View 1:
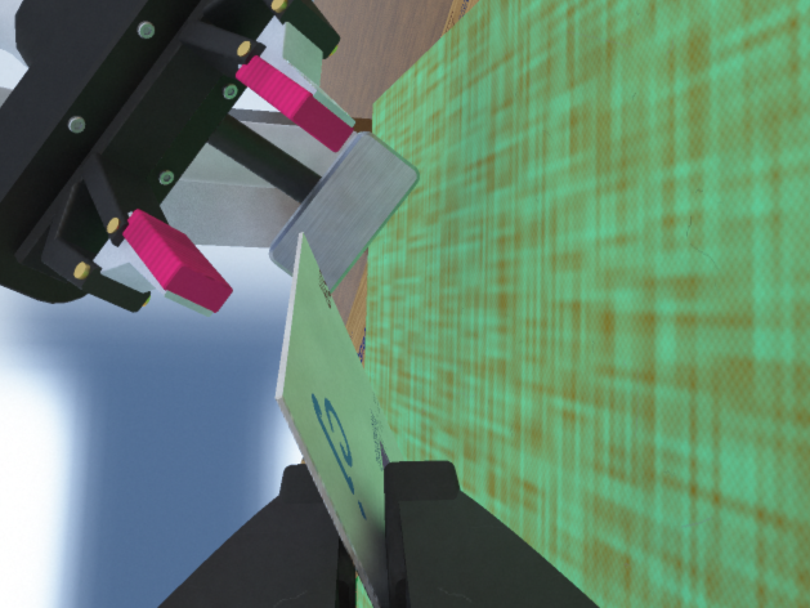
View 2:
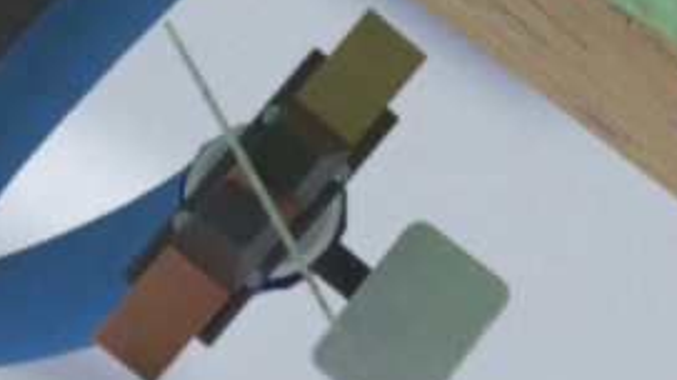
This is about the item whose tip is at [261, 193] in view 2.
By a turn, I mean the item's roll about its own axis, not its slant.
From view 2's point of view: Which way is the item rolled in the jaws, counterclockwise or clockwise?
Clockwise

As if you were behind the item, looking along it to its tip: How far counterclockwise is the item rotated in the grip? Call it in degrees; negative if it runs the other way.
21

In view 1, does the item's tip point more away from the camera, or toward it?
Away
